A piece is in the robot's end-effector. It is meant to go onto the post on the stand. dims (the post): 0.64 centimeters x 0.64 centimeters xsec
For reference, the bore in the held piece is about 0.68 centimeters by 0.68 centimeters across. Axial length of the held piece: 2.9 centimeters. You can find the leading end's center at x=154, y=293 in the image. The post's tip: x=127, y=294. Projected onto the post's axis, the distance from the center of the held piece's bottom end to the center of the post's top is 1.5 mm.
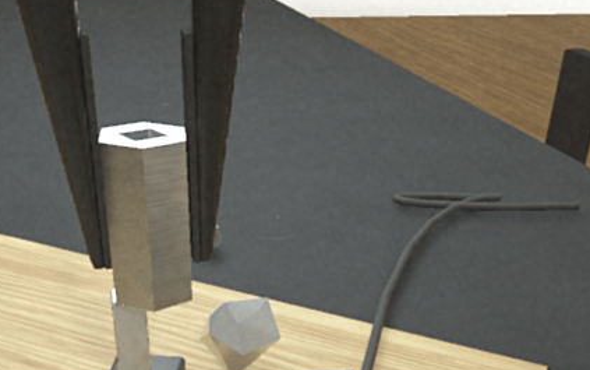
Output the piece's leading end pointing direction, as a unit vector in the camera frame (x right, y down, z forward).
[-0.03, 0.87, 0.49]

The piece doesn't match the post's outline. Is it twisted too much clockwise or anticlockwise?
anticlockwise

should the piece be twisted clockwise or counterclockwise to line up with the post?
clockwise

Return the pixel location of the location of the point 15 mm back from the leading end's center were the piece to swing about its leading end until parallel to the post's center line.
x=149, y=218

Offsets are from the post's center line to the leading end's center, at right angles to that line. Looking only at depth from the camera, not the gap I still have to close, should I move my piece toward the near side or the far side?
Toward the far side.

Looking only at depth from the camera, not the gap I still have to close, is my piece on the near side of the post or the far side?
It's on the near side.

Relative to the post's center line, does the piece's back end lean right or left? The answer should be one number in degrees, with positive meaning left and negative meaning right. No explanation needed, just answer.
0

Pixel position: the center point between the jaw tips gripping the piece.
x=151, y=259

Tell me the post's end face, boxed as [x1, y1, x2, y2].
[112, 286, 143, 302]

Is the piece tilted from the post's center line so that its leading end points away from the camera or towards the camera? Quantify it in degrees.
3° towards

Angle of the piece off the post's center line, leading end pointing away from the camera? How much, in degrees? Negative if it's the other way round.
-3

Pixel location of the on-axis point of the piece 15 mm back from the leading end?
x=148, y=216

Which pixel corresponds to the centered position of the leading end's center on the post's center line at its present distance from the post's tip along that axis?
x=127, y=287
